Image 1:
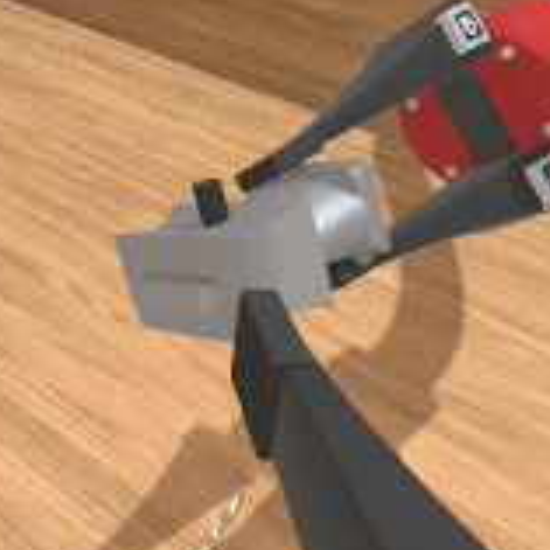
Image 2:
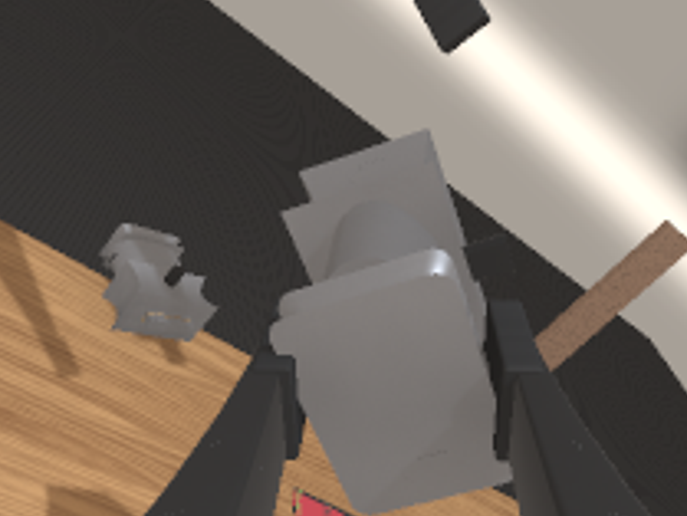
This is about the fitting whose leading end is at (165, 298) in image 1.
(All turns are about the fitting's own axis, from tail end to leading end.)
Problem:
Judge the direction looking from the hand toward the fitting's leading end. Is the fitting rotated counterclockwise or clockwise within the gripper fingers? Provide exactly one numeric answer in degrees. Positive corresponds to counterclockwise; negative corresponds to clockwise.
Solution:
19
